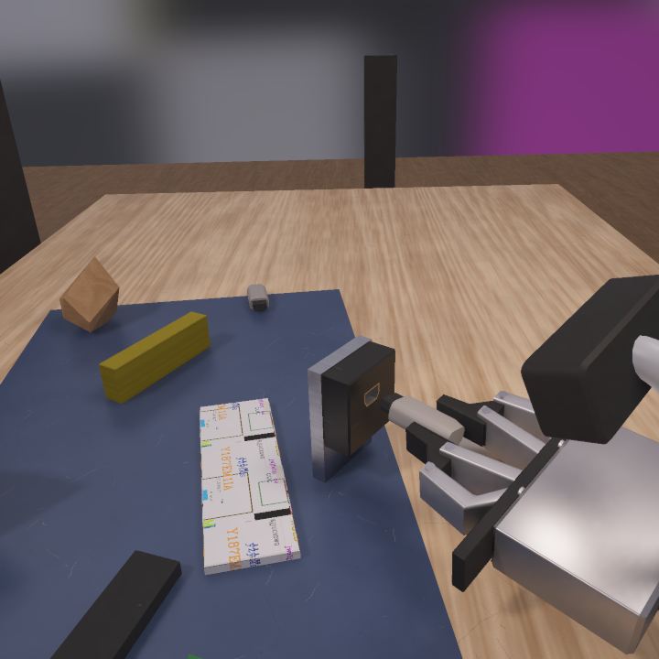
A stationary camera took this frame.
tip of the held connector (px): (386, 401)
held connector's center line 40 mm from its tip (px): (450, 435)
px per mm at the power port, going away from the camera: 0.9
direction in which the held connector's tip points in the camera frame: [-0.71, -0.34, 0.61]
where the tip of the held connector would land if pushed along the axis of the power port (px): (369, 394)
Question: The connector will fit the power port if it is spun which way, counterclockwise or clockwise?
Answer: counterclockwise
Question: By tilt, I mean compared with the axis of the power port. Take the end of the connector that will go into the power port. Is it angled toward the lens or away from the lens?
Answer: Away from the lens
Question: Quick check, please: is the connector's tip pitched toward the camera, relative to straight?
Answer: No
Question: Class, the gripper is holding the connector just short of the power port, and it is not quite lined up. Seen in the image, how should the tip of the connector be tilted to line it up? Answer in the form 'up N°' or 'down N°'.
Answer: down 7°
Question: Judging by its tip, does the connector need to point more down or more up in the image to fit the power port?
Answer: down
